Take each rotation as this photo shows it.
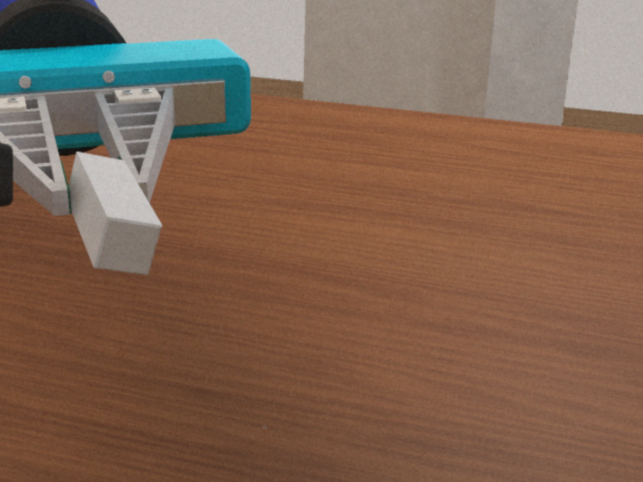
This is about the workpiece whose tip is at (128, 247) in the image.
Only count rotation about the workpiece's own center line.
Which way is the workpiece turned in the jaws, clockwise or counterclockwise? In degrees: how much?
clockwise, 18°
